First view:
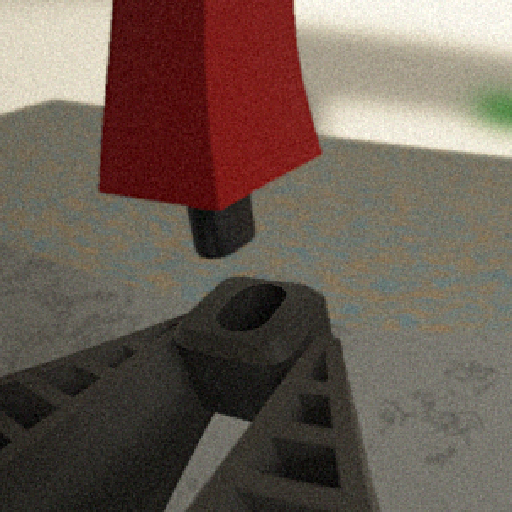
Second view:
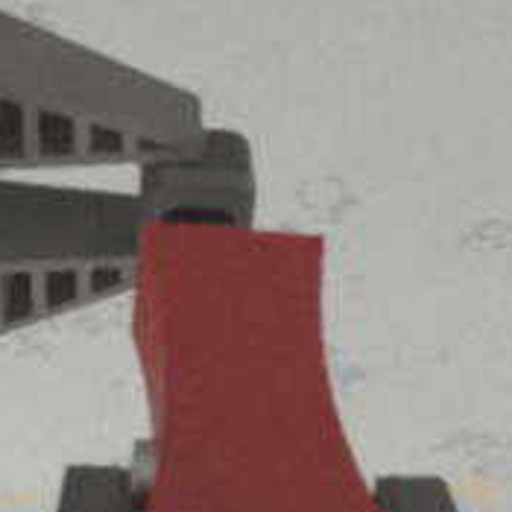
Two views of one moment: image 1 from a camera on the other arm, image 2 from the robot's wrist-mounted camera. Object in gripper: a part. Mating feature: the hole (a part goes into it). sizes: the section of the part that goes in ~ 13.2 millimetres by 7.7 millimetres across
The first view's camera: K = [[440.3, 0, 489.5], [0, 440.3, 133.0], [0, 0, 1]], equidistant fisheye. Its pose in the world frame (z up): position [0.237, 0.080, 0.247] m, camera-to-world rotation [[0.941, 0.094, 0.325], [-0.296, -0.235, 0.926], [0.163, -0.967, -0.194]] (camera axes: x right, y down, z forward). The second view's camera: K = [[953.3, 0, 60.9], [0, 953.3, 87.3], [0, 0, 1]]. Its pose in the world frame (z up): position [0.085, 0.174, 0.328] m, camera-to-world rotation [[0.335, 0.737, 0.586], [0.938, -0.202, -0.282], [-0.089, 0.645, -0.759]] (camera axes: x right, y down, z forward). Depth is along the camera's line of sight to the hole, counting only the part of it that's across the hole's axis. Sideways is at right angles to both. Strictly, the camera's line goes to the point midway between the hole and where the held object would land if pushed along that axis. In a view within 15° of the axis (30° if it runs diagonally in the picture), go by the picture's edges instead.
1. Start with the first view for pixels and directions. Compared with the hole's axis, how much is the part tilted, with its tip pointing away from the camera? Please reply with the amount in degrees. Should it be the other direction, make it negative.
0

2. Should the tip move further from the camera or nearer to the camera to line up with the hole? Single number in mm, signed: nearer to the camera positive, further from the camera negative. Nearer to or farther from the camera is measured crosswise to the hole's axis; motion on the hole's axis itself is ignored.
5

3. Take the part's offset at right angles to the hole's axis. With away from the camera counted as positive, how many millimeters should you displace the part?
-5 mm
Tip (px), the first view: (226, 243)
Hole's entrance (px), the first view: (252, 305)
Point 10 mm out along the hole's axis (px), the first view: (239, 250)
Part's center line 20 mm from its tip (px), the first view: (210, 122)
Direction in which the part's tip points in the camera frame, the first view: [-0.01, 0.98, 0.18]
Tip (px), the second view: (218, 239)
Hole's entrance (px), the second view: (197, 226)
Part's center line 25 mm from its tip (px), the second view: (229, 340)
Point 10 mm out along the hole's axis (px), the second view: (199, 260)
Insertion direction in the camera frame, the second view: [0.09, -0.51, 0.86]
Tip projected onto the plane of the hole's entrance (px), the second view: (216, 207)
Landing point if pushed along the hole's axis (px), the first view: (238, 292)
